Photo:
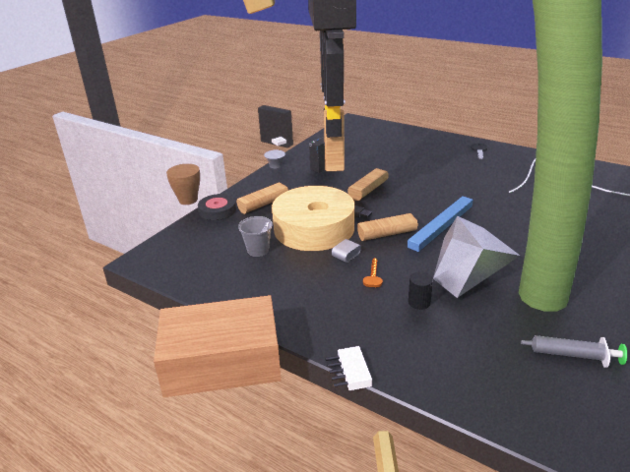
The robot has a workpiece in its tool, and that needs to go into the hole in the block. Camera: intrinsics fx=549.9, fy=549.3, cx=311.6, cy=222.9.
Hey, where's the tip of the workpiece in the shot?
(335, 168)
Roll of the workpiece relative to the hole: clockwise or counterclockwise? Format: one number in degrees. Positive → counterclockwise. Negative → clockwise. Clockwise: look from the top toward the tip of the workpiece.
0
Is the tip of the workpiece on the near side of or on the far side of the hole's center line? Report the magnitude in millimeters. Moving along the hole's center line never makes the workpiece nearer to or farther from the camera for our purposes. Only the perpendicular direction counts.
Can't tell exactly from this view: somewhere between 4.0 mm to the near side and 7.0 mm to the far side. A closer look or another angle would help.
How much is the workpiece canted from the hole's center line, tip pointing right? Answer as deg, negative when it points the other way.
0
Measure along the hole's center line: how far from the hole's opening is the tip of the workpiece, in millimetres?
50.9 mm
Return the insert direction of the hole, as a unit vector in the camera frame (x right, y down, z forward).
[0.04, 0.85, 0.53]
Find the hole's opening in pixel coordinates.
(318, 206)
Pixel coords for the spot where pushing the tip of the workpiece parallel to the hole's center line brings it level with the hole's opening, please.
(335, 205)
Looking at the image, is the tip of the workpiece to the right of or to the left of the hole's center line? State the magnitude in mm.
21.9 mm right
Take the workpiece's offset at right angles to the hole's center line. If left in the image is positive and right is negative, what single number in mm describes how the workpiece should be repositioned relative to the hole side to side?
+21.9 mm
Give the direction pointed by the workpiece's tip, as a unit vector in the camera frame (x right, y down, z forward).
[0.04, 0.89, 0.45]
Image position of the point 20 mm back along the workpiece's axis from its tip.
(334, 153)
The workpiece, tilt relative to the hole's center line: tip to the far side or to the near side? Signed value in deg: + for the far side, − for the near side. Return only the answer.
-5
